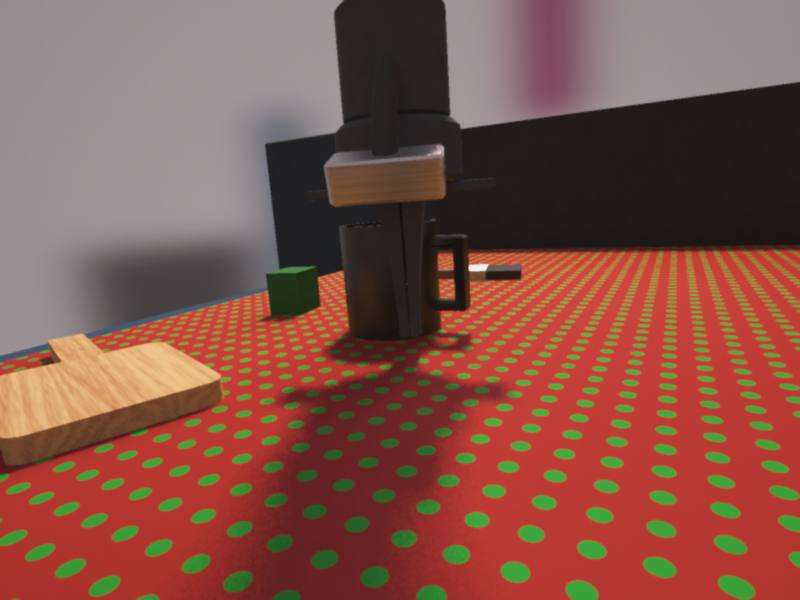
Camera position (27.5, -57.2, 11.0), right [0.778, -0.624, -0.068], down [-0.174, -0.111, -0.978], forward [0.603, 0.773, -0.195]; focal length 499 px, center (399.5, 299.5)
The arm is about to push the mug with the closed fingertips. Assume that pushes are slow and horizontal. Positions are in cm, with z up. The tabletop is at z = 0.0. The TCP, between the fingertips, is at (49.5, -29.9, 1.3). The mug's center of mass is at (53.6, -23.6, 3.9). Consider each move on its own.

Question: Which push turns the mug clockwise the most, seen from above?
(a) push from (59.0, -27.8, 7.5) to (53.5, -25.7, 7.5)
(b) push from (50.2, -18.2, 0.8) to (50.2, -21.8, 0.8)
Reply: (a)

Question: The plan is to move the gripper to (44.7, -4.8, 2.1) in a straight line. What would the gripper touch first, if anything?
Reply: The mug

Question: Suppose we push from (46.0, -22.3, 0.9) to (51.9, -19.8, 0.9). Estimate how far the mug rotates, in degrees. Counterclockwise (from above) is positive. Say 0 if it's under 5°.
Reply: -39

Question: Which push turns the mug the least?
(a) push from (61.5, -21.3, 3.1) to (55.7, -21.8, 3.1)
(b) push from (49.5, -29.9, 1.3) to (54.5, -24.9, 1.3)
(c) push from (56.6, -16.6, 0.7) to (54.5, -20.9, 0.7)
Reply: (c)
